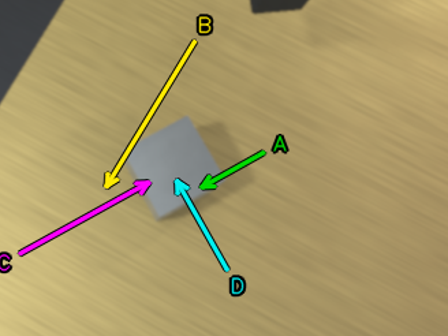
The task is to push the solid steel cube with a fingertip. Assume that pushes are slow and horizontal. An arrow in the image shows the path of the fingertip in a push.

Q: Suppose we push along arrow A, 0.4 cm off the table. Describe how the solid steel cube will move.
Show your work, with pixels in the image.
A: The push goes from (263, 152) to (202, 186).
In the image, it goes mostly left.
The center of mass is at (171, 170).
The push's line passes below the center of mass.
Pushing left, below the center of mass, turns it clockwise.
Answer: It slides, and turns clockwise by about 25° (seen from above).
